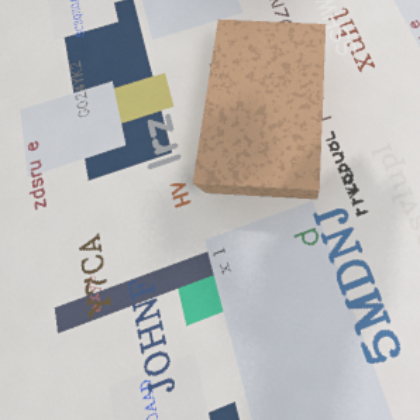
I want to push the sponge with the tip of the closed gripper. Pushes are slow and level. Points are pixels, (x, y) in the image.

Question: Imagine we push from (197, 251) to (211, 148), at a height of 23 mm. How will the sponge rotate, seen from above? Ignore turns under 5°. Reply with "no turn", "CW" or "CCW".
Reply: CW

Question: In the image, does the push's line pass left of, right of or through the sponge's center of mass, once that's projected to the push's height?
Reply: Left of it

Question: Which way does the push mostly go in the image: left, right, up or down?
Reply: up
